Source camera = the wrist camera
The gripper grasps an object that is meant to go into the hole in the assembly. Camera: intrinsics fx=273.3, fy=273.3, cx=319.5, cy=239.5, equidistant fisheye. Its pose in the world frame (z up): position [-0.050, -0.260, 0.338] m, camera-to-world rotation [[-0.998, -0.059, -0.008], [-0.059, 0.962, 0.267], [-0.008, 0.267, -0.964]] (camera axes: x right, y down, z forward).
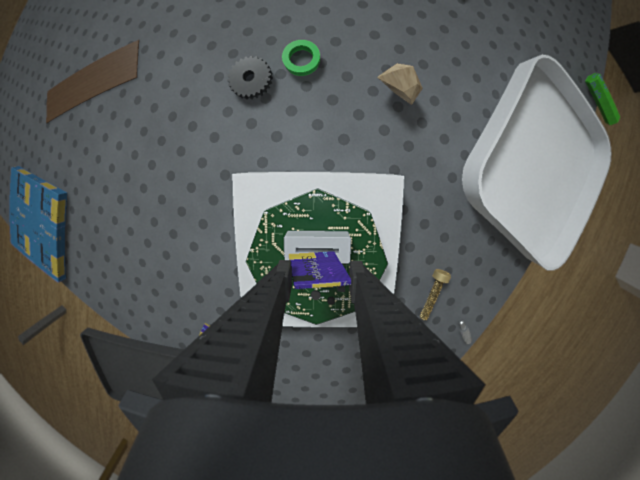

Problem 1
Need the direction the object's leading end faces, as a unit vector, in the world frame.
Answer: [0.19, -0.08, -0.98]
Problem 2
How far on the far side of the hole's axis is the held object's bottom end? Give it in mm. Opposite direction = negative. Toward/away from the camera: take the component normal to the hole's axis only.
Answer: -1.9
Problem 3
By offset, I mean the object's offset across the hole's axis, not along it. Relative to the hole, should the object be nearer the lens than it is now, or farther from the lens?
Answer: Farther
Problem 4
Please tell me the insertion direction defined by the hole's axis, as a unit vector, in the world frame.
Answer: [0.00, 0.00, -1.00]
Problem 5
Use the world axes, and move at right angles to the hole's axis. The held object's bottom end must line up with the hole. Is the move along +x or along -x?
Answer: -x
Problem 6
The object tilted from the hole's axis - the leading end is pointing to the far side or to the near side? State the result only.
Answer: near side
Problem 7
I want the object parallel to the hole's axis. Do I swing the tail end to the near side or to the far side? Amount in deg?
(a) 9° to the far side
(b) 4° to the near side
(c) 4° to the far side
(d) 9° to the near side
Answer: b
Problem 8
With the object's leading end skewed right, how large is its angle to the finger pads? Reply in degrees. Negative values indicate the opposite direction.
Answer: -11
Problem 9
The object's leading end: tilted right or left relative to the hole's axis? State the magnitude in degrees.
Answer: left, 11°
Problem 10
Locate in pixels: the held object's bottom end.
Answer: [311, 254]
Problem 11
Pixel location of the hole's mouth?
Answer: [317, 250]
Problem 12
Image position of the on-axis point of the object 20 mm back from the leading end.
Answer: [318, 271]
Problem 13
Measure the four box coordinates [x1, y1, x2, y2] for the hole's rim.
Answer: [295, 247, 339, 252]
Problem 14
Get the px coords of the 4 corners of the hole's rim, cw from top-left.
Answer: [295, 247], [339, 248], [339, 252], [295, 252]
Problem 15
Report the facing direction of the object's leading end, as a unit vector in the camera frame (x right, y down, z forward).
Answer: [-0.18, -0.35, 0.92]
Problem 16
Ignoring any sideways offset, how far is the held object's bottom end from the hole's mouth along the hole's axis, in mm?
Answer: 13.6 mm
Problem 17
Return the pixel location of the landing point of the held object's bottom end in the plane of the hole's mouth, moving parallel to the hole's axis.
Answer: [312, 246]
